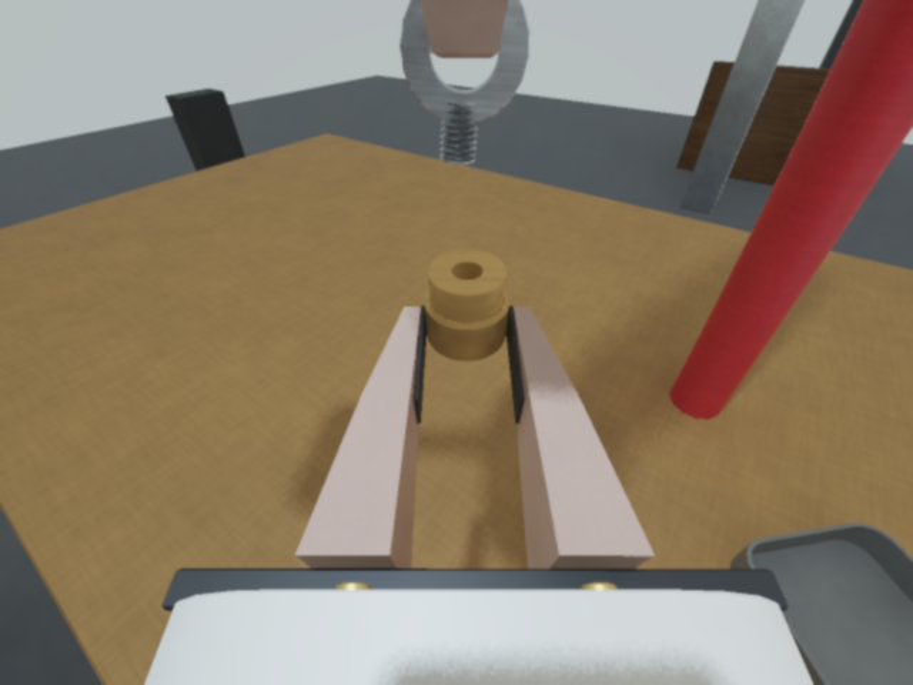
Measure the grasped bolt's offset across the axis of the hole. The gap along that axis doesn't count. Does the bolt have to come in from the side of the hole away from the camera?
Yes
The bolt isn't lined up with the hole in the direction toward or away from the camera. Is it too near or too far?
Too far
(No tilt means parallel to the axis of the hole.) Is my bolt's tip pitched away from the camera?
No.
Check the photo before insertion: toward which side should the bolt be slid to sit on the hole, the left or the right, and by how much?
The right, 2.6 mm
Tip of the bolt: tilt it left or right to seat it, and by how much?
Right by 4°
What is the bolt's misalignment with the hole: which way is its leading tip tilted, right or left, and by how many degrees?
Left, 4 degrees
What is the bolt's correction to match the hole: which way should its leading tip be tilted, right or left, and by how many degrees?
Right, 4 degrees
